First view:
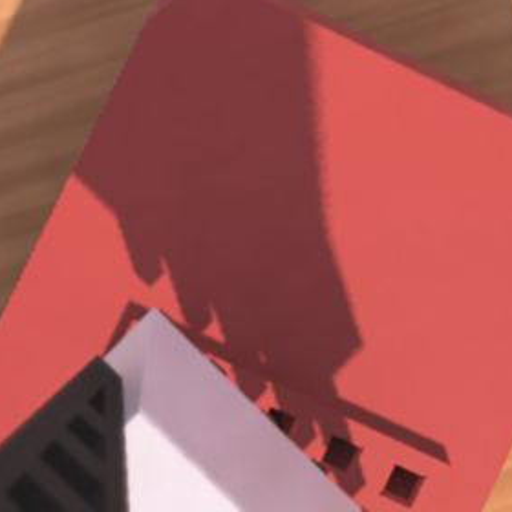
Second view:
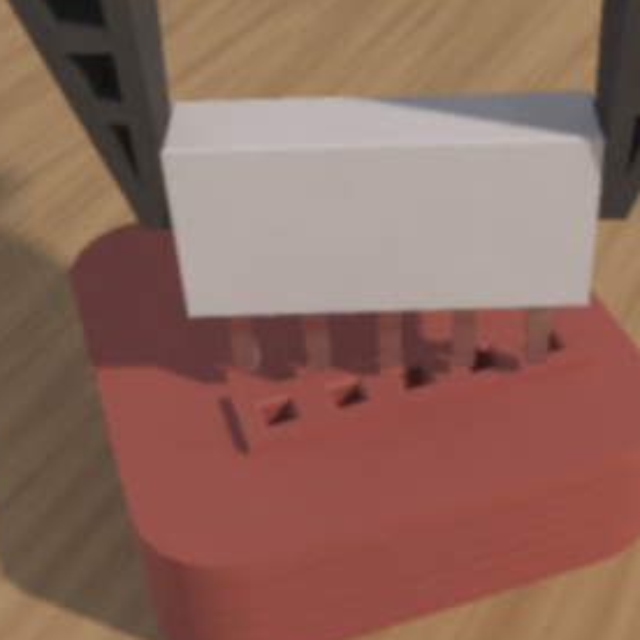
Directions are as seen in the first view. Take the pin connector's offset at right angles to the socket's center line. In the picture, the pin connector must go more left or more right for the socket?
More right
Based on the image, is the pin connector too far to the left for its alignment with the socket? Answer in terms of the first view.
Yes
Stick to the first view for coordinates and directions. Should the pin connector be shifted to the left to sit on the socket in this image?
No
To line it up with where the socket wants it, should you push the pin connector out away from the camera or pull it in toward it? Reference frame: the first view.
Push out
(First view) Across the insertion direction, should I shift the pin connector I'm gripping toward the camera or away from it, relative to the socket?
I should shift it away from the camera.
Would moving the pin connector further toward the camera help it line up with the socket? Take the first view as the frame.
No
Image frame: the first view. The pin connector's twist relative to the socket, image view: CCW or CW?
CW
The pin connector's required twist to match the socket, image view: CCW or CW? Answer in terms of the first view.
CCW
